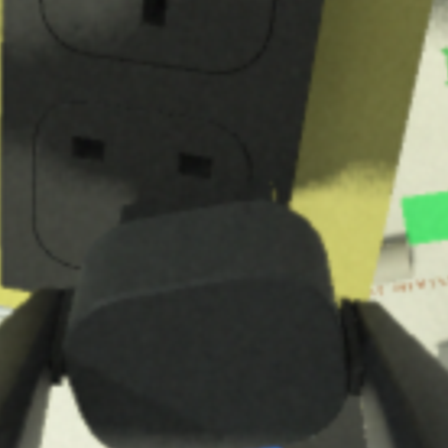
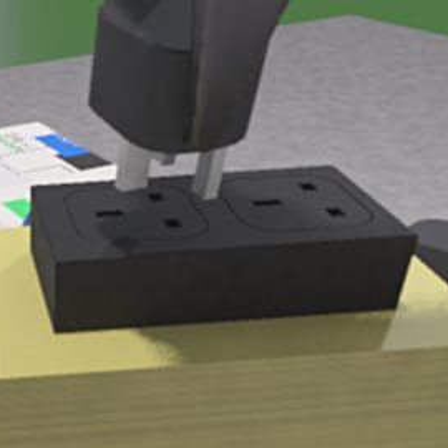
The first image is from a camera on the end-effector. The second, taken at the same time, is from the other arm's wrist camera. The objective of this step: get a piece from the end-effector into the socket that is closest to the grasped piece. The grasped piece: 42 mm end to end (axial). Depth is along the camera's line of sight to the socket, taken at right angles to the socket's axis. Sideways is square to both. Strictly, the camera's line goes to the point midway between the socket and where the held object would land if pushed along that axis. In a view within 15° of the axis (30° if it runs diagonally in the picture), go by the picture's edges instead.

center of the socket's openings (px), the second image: (133, 211)
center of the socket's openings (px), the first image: (137, 198)
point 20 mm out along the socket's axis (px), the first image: (115, 248)
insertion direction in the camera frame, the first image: [0.04, -0.47, 0.88]

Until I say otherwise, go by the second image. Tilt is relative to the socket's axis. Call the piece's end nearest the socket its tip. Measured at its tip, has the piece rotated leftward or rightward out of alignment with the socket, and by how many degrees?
Leftward, 5°

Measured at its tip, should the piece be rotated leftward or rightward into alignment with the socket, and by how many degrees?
Rightward, 5°

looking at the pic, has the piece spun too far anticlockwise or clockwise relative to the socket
anticlockwise

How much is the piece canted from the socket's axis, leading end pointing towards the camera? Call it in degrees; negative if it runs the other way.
-6
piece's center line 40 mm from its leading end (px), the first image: (206, 368)

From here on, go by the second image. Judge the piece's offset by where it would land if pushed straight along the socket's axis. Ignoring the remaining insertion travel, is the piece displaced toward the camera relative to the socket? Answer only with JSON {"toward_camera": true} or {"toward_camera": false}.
{"toward_camera": true}

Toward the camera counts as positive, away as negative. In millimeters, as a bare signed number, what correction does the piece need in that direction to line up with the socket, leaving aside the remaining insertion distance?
-16.2
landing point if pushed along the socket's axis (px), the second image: (149, 233)
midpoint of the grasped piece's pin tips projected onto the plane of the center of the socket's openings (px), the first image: (219, 207)
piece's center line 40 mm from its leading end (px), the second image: (180, 28)
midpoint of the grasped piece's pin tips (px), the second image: (153, 183)
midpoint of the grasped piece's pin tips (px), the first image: (208, 243)
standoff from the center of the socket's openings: 14.4 mm
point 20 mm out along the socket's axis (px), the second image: (138, 144)
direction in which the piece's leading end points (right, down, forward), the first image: [-0.09, -0.45, 0.89]
